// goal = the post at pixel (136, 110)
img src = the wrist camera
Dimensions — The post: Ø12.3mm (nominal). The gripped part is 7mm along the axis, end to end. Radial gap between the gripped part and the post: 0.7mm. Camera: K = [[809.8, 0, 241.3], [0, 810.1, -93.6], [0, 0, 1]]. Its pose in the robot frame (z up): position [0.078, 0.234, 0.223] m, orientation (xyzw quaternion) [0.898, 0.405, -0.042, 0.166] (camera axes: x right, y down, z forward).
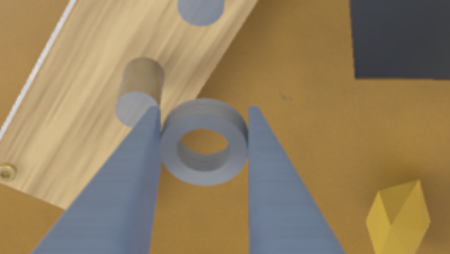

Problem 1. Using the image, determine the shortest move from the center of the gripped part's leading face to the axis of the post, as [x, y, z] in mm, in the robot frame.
[-12.6, -14.1, 4.0]
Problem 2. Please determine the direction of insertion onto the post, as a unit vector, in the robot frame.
[-0.23, -0.07, -0.97]
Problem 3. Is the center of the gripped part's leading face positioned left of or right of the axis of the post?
Right
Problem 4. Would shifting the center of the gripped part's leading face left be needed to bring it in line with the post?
Yes
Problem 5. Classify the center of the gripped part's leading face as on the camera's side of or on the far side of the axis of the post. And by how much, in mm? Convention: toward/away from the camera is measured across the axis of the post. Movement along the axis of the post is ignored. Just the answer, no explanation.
Camera's side, 3.2 mm
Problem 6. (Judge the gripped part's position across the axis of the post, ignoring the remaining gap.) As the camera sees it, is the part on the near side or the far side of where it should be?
the near side
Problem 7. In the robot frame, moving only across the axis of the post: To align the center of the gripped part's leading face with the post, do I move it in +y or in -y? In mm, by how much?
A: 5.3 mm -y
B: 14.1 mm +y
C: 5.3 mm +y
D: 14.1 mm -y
D
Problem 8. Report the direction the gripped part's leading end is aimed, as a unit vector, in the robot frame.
[-0.21, -0.04, -0.98]
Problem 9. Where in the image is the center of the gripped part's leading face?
(205, 133)
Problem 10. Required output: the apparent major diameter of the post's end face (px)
45 px
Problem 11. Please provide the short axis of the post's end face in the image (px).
36 px
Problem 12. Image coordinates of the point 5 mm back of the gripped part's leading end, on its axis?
(203, 145)
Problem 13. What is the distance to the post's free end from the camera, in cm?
23.2 cm
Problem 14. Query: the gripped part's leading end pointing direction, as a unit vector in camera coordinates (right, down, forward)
[0.03, -0.39, 0.92]
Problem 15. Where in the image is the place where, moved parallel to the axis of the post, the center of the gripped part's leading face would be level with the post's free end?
(206, 109)
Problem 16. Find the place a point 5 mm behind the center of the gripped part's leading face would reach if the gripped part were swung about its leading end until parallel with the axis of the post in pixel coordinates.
(204, 145)
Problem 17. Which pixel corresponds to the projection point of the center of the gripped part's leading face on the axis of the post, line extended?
(132, 134)
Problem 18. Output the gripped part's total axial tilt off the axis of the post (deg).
1.9°
